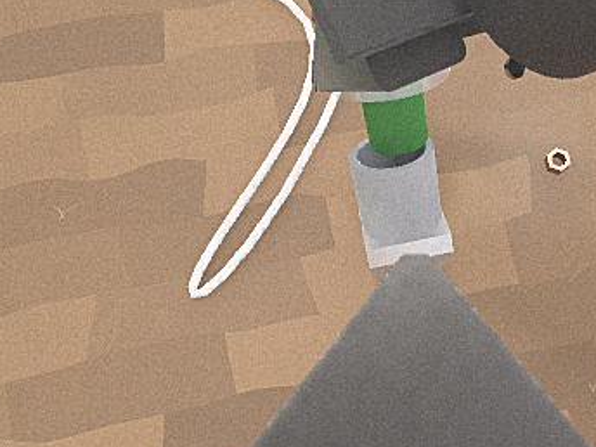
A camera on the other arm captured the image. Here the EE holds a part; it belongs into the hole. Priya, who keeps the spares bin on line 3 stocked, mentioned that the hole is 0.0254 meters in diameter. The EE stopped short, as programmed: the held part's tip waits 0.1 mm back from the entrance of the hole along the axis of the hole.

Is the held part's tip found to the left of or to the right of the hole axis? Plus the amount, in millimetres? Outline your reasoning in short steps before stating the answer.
Tip at [399, 141], hole at [390, 150]
Gap along the axis ≈ 0.1 mm
Pushed straight in, it lands at [399, 142]
Its miss has a component of 9.7 px right
Scale that way ≈ 2.68 px/mm
Offset = 9.7 / 2.68 = 3.6 mm
So: Right, 3.6 mm
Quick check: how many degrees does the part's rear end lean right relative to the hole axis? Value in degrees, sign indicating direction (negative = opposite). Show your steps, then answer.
Tip at [399, 141]
10 mm back along its center line: [395, 116]
If it were straight, that would be at [395, 116]
The difference has a component of 0.0 px right
At about 2.74 px/mm, that's 0.0 / 2.74 = 0.0 mm
Its rear end leans asin(0.0 / 10) = 0° that way
So: 0
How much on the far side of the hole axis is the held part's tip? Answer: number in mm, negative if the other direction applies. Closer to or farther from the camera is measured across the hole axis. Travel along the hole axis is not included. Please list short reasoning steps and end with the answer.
Tip at [399, 141], hole at [390, 150]
Gap along the axis ≈ 0.1 mm
Pushed straight in, it lands at [399, 142]
Its miss has a component of 7.2 px to the far side
Scale that way ≈ 1.2 px/mm
Offset = 7.2 / 1.2 = 6.0 mm
So: 6.0
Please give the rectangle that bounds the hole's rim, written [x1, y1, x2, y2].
[356, 135, 424, 168]
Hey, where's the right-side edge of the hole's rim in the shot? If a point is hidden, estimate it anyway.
[424, 145]
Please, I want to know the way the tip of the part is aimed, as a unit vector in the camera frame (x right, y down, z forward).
[0.12, 0.77, 0.63]
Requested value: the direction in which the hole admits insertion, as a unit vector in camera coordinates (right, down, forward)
[0.12, 0.77, 0.63]
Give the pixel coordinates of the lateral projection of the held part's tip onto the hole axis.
[390, 150]
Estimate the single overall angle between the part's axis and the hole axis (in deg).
0°
